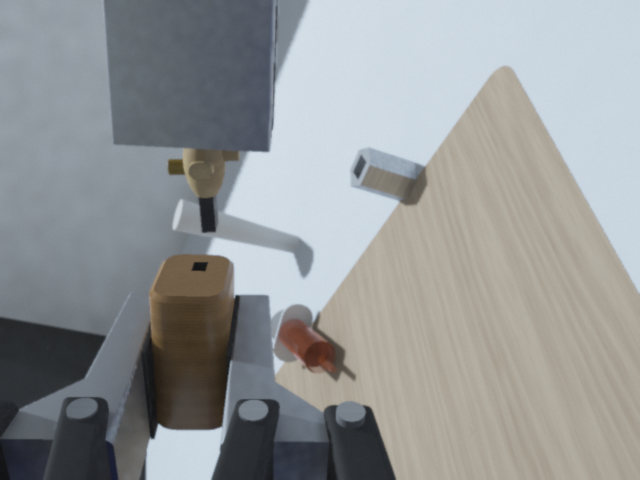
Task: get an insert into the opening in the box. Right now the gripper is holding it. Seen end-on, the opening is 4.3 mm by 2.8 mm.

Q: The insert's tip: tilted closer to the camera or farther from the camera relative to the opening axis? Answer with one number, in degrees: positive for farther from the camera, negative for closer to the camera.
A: +1

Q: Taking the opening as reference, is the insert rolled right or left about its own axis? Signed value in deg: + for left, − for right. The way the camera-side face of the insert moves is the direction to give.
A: 0

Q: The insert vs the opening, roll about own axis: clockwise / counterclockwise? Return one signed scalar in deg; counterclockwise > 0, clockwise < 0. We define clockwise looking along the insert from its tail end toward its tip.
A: 0

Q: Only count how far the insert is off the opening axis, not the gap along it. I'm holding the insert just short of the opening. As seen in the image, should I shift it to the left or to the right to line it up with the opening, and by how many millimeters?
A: To the left, 2.0 mm

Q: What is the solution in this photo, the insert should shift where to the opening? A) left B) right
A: A

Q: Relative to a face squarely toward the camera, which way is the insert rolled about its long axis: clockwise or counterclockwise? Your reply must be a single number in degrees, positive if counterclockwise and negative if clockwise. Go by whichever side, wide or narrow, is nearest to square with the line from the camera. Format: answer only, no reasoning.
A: -8

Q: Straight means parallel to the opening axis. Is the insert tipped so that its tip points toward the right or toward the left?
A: Its tip points toward the right.

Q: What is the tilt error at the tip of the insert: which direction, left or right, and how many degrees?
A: Right, 3°

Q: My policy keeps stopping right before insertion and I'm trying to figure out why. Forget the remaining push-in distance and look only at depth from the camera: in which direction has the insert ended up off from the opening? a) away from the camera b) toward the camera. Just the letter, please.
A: b

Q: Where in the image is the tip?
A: (210, 228)

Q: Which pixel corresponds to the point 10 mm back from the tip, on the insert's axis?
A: (205, 167)

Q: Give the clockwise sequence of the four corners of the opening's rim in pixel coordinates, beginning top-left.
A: (194, 261), (208, 262), (205, 271), (191, 271)

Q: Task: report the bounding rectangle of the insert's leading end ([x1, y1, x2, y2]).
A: [201, 223, 218, 233]

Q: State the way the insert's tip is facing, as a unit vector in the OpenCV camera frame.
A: [0.02, 0.91, 0.41]

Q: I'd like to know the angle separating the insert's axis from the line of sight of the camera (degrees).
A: 68 deg

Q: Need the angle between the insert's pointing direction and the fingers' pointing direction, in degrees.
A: 5 deg

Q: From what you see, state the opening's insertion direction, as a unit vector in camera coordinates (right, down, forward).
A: [-0.04, 0.92, 0.38]

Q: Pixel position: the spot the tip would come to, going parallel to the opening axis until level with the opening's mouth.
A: (212, 316)

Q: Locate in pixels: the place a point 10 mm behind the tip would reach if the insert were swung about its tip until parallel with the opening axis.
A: (208, 166)
